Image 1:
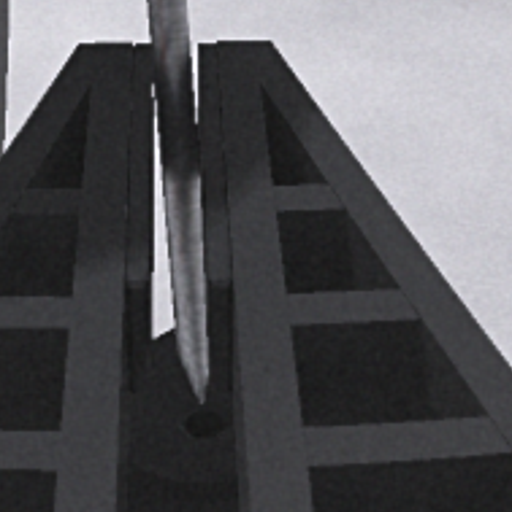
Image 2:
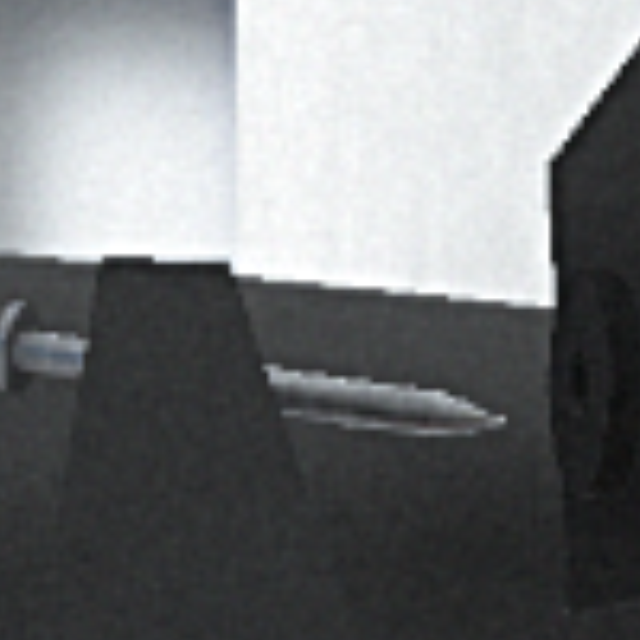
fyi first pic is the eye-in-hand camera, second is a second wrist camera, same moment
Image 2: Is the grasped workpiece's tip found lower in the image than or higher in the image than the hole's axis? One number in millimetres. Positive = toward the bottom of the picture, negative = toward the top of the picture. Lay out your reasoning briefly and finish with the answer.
Tip at x=504, y=422, hole at x=577, y=382
Gap along the axis ≈ 6.7 mm
Pushed straight in, it lands at x=591, y=420
Its miss has a component of 38.4 px toward the bottom of the picture
Scale that way ≈ 12.89 px/mm
Offset = 38.4 / 12.89 = 3.0 mm
So: 3.0

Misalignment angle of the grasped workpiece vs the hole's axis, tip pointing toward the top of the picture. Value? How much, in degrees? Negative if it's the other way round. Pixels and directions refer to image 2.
-8

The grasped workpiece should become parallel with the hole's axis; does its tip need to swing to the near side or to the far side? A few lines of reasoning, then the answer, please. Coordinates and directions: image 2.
If it were straight, the grasped workpiece would be seen about 77° from end-on
It's seen about 97° from end-on
Its rear end leans 97 - 77 = 20° to the far side, so its tip points to the near side
So: Far side

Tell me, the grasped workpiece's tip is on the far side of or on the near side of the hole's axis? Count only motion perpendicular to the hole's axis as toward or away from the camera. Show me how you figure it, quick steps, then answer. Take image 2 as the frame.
Image 2: tip at x=504, y=422, hole at x=577, y=382
Image 1: tip at x=201, y=402, hole at x=204, y=419
Let g be the gap along the axis, d the offset away from image 2's camera, and s the offset downward in image 2
s ≈ 3.0 mm
In image 2 it looks 5.4 mm out along the axis: 0.96 g + 0.27 d = 5.4
In image 1 it looks -0.3 mm across the axis (right is positive): -0.54 d - 0.84 s = -0.3
Solving: g = 6.8 mm, d = -4.1 mm
So: Near side

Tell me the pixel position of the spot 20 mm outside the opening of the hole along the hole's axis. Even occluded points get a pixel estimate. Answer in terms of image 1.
x=203, y=256

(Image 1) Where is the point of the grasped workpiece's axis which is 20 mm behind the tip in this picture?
x=182, y=193

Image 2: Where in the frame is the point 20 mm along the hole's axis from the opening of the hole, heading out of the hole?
x=322, y=385

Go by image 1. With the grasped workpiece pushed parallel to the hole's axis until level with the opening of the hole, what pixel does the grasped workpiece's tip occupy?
x=201, y=454
